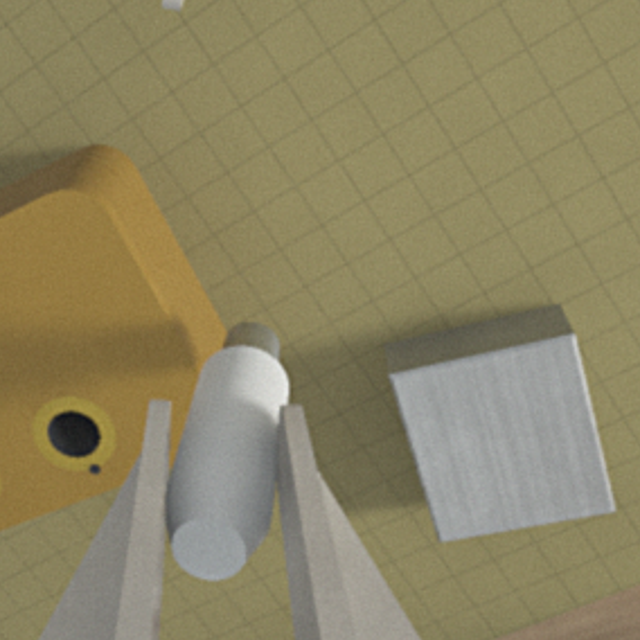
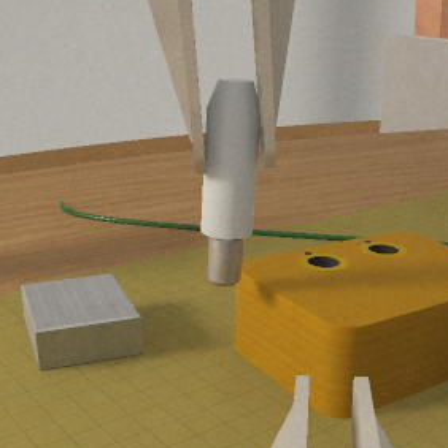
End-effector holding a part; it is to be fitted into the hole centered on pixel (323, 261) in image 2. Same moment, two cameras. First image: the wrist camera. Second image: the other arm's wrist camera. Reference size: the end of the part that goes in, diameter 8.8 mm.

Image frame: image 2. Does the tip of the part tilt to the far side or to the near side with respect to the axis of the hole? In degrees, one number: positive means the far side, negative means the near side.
0
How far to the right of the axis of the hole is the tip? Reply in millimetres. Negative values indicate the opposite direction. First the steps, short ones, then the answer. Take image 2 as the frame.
Tip at [224, 282], hole at [323, 261]
Gap along the axis ≈ 2.1 mm
Pushed straight in, it lands at [223, 289]
Its miss has a component of 98.3 px left
Scale that way ≈ 3.61 px/mm
Offset = 98.3 / 3.61 = 27.2 mm
Final answer: -27.2
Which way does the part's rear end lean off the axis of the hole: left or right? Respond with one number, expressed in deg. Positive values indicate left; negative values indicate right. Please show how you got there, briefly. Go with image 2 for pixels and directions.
Tip at [224, 282]
50 mm back along its center line: [235, 89]
If it were straight, that would be at [226, 89]
The difference has a component of 8.1 px right
At about 4.16 px/mm, that's 8.1 / 4.16 = 1.9 mm
Its rear end leans asin(1.9 / 50) = 2° that way, so its tip points left
Final answer: -2
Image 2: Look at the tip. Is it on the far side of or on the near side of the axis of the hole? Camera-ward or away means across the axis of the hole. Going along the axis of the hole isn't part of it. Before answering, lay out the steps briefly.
Image 2: tip at [224, 282], hole at [323, 261]
Image 1: tip at [252, 343], hole at [74, 434]
Let g be the gap along the axis, d the offset away from image 2's camera, and s the offset to the right in image 2
s ≈ -27.2 mm
In image 2 it looks -7.0 mm out along the axis: 0.94 g + 0.34 d + 0.02 s = -7.0
In image 1 it looks -23.6 mm out along the axis: 0.56 g + 0.81 d + 0.19 s = -23.6
Solving: g = 1.8 mm, d = -24.0 mm
Final answer: near side
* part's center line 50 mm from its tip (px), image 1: [211, 536]
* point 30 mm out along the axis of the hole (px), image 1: [31, 542]
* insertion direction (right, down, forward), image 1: [0.18, -0.39, 0.90]
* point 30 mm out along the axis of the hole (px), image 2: [329, 161]
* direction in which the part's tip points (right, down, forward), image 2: [-0.07, 0.92, 0.38]
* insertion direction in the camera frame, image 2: [-0.03, 0.92, 0.38]
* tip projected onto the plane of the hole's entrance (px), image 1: [253, 337]
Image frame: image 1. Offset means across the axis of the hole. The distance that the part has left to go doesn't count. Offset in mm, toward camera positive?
27.3 mm
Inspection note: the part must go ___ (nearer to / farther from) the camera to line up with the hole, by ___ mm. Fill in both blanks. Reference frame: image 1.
Farther from, 27.3 mm
